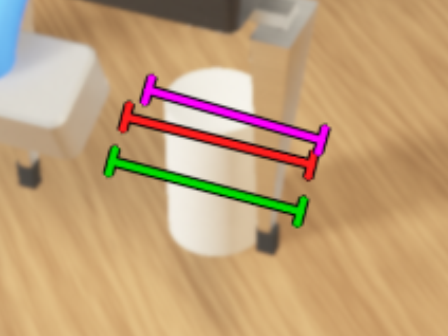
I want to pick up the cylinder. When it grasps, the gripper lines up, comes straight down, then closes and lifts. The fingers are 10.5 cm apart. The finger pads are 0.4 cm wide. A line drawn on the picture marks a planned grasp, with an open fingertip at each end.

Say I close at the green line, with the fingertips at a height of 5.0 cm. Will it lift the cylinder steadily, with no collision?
No.
